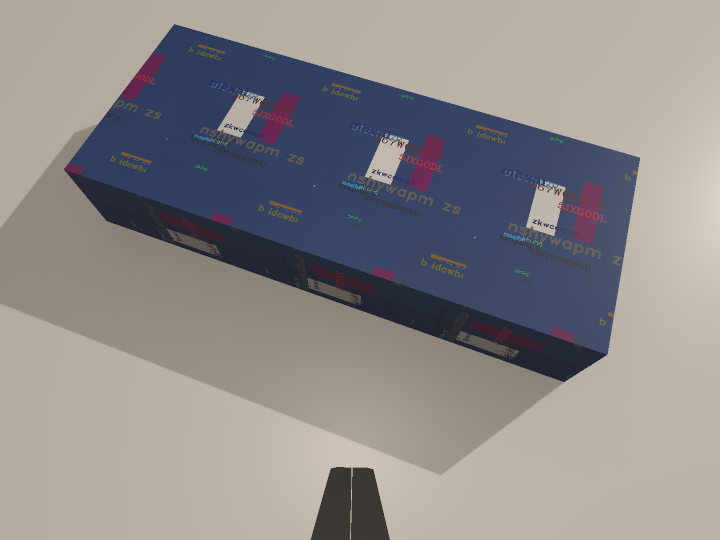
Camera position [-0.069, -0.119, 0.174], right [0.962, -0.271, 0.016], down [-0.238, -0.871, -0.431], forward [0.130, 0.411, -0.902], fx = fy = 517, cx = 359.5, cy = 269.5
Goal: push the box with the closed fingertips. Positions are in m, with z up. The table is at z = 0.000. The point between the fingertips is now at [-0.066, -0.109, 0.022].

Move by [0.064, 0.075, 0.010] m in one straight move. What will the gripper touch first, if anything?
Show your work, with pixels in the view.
Path of the gripper's tip: [351, 472] to [477, 181]
Height above the table: 0.022 m to 0.032 m
After 0.052 m, a finger hits the box at [444, 301].
Answer: The box

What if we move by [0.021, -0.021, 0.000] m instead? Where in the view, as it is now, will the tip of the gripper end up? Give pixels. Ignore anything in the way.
[449, 533]

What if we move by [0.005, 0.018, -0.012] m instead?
[352, 410]

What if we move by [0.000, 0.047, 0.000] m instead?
[313, 316]

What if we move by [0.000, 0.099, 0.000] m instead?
[277, 183]
